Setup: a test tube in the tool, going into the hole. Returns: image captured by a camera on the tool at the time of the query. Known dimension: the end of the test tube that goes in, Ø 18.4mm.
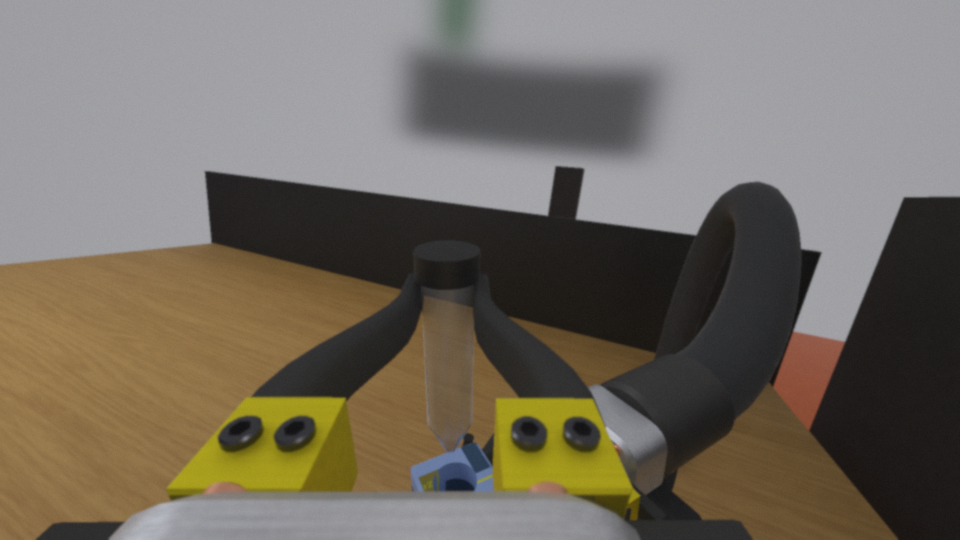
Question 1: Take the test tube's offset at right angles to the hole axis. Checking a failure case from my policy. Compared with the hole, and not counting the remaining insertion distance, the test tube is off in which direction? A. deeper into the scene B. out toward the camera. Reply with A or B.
A
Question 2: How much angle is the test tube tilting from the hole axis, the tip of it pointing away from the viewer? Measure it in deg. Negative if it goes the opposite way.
+6
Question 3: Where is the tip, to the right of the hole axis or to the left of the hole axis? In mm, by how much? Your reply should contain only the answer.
1.6 mm left
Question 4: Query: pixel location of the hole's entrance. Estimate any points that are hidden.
(455, 480)
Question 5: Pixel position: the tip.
(450, 447)
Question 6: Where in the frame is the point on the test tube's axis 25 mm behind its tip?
(449, 402)
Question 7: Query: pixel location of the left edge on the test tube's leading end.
(445, 448)
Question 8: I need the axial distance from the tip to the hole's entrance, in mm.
12.3
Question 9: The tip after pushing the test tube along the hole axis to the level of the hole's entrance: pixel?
(451, 470)
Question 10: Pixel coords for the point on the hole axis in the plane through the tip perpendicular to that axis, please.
(454, 457)
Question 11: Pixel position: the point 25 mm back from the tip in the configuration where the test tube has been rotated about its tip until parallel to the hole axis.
(449, 398)
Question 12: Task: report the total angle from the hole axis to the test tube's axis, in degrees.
6
